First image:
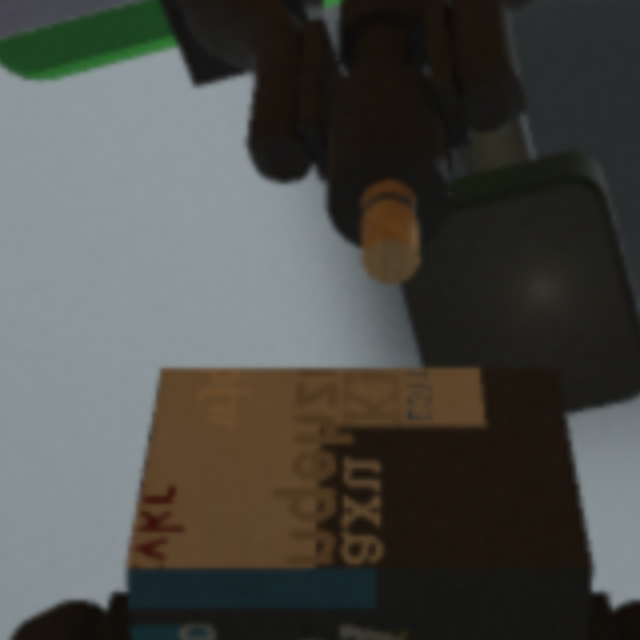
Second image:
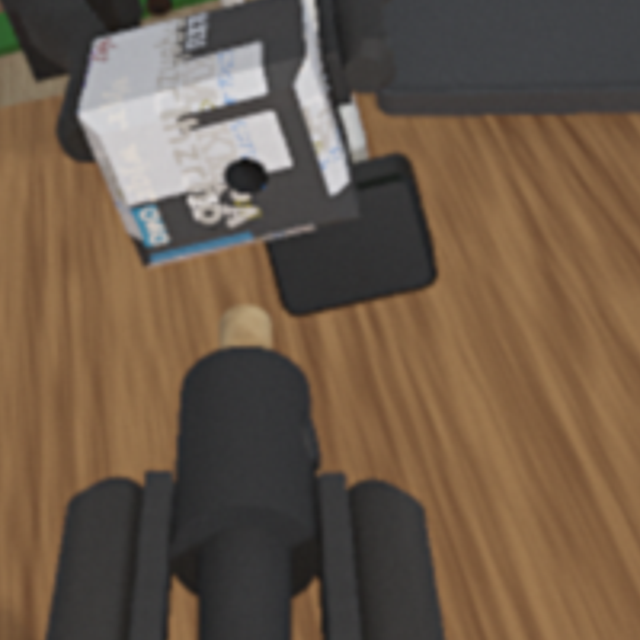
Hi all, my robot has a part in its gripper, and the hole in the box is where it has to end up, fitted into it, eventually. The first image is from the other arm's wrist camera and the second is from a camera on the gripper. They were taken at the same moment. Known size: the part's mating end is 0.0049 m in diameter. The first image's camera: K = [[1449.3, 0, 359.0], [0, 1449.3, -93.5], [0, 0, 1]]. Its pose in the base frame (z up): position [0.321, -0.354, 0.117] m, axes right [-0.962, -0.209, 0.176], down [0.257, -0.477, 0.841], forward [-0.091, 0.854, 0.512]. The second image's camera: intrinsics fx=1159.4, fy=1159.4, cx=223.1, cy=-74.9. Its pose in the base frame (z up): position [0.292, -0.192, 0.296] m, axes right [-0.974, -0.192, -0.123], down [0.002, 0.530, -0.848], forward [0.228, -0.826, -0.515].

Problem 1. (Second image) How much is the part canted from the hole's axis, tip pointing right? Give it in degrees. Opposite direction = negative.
0.0
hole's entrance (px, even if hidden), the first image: [397, 465]
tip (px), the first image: [390, 262]
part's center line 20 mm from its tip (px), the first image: [386, 133]
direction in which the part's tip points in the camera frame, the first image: [0.00, 0.41, -0.91]
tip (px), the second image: [245, 323]
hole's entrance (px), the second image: [245, 176]
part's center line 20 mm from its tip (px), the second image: [245, 508]
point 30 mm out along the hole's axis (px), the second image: [245, 381]
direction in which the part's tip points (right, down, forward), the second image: [0.02, -0.41, 0.91]
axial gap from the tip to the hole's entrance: 23 mm
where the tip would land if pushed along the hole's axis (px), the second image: [245, 176]
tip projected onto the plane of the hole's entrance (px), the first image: [397, 465]
